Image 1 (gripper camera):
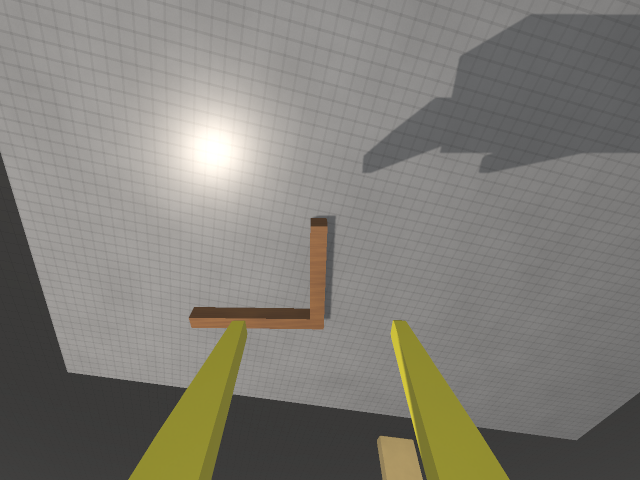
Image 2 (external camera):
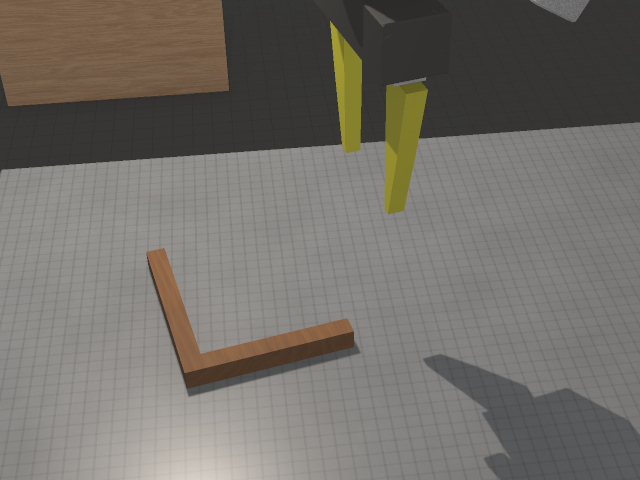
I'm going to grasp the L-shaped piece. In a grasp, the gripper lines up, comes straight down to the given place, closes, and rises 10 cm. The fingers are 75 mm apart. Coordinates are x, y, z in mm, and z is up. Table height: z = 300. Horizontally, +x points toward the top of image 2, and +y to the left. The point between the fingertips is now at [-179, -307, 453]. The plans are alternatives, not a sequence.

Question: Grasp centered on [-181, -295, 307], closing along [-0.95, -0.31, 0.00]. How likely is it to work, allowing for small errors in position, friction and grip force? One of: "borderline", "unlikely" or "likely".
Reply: borderline

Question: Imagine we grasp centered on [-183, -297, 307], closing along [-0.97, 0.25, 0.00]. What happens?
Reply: It slips out as the fingers close.

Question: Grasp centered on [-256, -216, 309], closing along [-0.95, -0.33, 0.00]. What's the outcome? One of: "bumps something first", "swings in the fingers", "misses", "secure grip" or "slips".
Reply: bumps something first

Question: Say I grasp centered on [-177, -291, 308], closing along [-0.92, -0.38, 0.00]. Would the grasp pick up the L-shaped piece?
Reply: Yes

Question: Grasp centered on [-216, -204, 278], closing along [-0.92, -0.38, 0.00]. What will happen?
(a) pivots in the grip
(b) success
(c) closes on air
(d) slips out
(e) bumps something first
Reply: e

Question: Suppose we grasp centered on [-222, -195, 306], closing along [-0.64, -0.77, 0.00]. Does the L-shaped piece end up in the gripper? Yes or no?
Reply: No
